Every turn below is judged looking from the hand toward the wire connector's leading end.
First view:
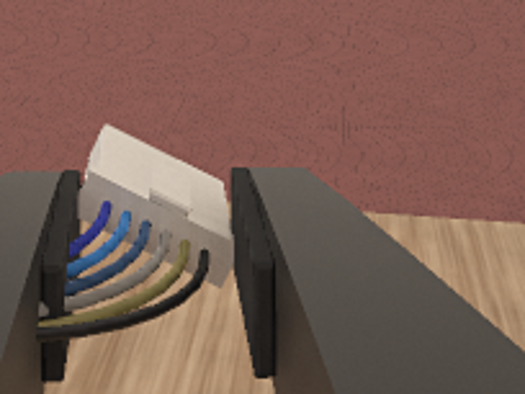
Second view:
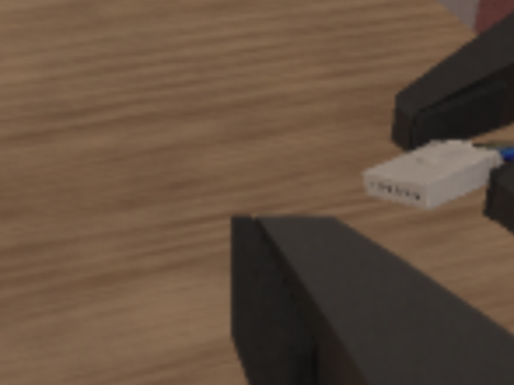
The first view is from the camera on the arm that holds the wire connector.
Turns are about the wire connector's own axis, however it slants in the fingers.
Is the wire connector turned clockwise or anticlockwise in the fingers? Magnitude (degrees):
27° clockwise

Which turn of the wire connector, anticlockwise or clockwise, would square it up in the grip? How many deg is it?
27° anticlockwise
